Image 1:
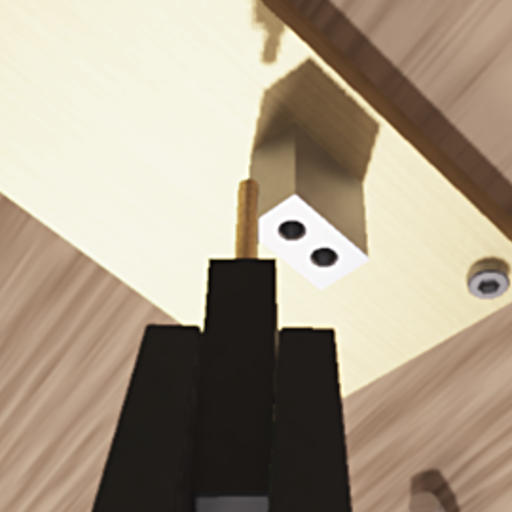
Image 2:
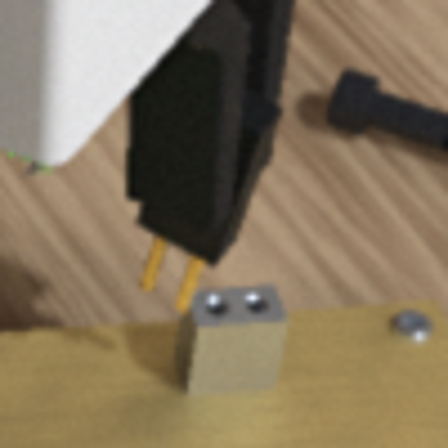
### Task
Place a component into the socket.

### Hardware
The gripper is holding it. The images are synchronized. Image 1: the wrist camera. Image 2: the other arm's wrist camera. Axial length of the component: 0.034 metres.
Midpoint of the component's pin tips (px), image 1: (249, 202)
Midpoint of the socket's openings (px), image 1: (308, 244)
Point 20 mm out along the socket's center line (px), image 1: (310, 394)
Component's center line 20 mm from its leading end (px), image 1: (241, 375)
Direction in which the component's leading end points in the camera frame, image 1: [-0.01, -0.73, 0.69]
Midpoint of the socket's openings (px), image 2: (236, 305)
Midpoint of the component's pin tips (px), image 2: (164, 295)
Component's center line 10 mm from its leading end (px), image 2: (182, 241)
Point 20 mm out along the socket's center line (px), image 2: (258, 185)
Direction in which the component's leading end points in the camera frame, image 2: [-0.14, 0.74, 0.66]
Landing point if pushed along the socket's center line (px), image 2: (162, 308)
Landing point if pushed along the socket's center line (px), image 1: (249, 188)
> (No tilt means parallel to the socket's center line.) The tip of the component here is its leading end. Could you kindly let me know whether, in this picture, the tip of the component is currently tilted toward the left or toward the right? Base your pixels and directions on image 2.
The tip is tilted toward the left.
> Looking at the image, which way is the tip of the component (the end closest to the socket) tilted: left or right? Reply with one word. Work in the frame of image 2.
left
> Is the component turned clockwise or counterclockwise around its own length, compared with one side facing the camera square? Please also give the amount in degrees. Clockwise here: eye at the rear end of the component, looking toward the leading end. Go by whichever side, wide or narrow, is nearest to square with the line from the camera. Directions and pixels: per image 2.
Unclear from this view: probably between 25° clockwise and 4° counterclockwise. A closer look or another angle would help.
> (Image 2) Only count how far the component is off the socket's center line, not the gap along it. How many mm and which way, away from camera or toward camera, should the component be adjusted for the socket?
2.9 mm away from the camera.
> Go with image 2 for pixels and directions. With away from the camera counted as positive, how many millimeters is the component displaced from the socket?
-2.9 mm
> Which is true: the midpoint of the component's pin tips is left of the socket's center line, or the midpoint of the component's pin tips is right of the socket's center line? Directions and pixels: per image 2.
Left
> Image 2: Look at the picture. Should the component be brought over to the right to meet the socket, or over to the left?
right
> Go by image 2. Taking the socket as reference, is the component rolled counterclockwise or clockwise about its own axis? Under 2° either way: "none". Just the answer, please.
Clockwise
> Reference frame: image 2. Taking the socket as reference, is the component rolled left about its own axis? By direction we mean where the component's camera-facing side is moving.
Yes
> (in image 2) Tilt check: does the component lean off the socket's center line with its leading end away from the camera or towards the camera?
Away
